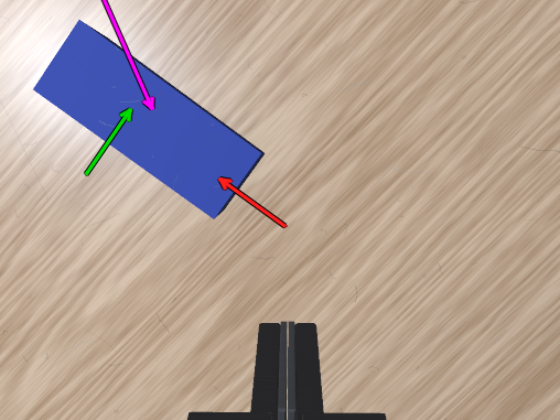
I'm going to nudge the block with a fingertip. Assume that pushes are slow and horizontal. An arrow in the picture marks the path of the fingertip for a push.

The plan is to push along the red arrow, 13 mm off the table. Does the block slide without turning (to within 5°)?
Yes
